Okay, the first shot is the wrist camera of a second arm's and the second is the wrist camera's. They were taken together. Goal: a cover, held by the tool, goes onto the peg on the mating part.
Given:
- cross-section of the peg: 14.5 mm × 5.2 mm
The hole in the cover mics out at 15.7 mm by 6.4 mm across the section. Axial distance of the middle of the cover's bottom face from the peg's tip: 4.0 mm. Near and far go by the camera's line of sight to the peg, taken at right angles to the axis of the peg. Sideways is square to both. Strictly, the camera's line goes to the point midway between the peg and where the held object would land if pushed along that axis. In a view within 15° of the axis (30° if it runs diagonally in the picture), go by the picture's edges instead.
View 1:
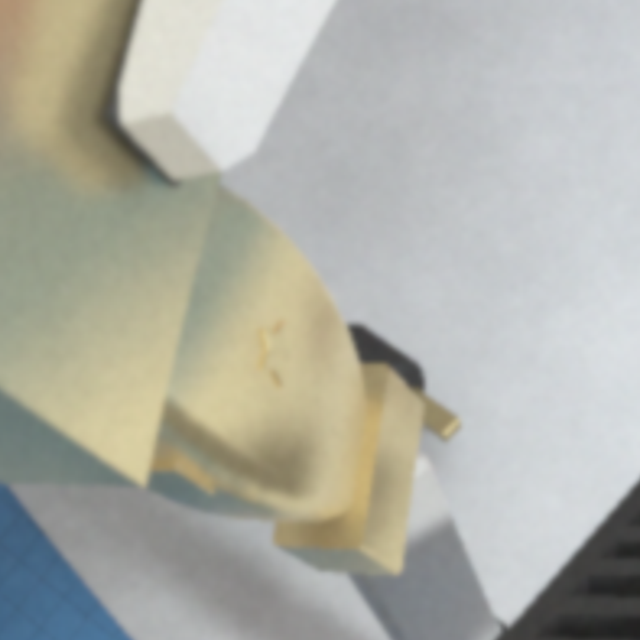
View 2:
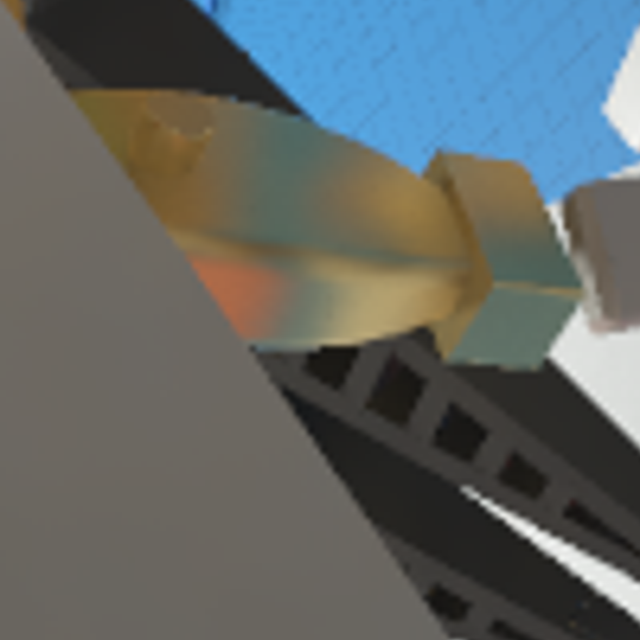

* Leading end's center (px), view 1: (371, 486)
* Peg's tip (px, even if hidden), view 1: (371, 489)
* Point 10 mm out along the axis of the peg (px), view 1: (346, 441)
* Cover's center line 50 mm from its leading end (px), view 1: (94, 255)
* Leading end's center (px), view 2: (532, 264)
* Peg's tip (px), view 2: (580, 260)
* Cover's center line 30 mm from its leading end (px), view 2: (245, 220)
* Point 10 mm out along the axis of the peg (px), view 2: (494, 272)
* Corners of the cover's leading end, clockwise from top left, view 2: (525, 160), (590, 294), (537, 373), (481, 236)
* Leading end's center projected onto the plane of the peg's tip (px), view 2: (565, 259)
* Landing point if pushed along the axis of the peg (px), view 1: (380, 504)

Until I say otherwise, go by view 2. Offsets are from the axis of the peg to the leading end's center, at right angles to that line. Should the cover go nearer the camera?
Yes

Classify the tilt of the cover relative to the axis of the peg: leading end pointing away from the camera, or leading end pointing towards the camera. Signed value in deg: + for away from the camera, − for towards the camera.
-3

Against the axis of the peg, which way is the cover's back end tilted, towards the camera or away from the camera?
Away

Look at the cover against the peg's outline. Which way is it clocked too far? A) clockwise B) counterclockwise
B
